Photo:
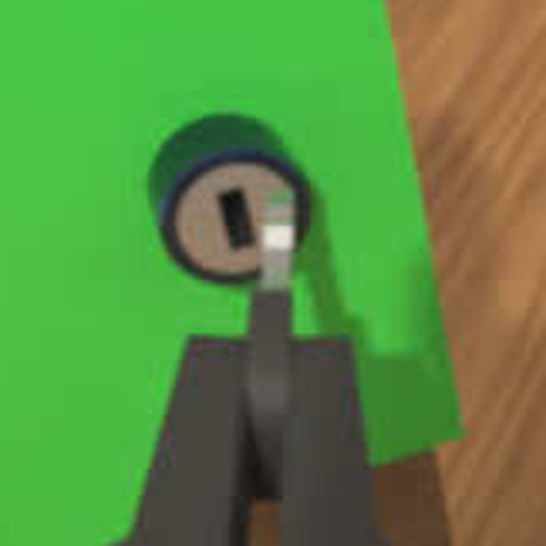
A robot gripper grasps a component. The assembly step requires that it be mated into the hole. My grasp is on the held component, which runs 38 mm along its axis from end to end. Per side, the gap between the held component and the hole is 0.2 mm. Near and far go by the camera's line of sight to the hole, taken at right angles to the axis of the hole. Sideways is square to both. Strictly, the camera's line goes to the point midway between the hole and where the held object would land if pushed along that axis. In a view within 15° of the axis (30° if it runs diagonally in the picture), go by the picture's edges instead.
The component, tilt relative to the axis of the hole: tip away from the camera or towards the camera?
towards
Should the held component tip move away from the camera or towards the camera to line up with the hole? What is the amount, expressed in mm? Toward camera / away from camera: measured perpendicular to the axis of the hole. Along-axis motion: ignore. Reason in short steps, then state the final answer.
Tip at (280, 196), hole at (236, 219)
Gap along the axis ≈ 5.0 mm
Pushed straight in, it lands at (271, 177)
Its miss has a component of 24.3 px towards the camera
Scale that way ≈ 8.08 px/mm
Offset = 24.3 / 8.08 = 3.0 mm
Final answer: away, 3.0 mm
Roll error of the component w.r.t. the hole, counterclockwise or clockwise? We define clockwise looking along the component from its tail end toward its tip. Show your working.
Across its tip, its midline runs from (268, 196) to (293, 196)
Matched to the hole, that would run from (268, 198) to (293, 195)
So it's rolled about 10° clockwise
Final answer: clockwise
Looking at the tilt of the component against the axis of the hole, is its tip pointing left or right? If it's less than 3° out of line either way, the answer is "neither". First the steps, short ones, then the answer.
Tip at (280, 196)
30 mm back along its center line: (270, 404)
If it were straight, that would be at (351, 343)
The difference has a component of 99.4 px left
At about 11.17 px/mm, that's 99.4 / 11.17 = 8.9 mm
Its tail end leans asin(8.9 / 30) = 17° that way, so its tip points right
Final answer: right
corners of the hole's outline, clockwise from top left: (215, 193), (243, 185), (257, 244), (230, 252)
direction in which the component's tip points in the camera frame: [0.03, -0.60, 0.80]
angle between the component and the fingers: 10°
